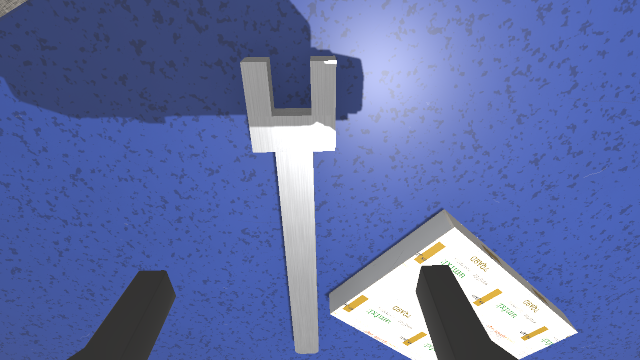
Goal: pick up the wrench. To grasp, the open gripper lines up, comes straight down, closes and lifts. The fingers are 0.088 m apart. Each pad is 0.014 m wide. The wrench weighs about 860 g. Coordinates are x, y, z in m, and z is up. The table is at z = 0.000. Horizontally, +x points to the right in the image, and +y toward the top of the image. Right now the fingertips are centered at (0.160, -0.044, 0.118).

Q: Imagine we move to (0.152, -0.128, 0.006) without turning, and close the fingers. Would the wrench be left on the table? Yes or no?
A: No
